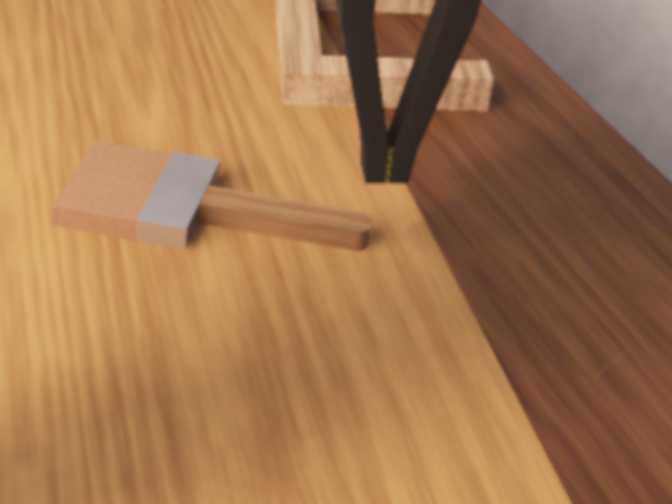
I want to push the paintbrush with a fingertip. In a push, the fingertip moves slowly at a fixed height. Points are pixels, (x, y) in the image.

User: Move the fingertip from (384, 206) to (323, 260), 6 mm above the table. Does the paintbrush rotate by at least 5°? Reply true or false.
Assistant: true
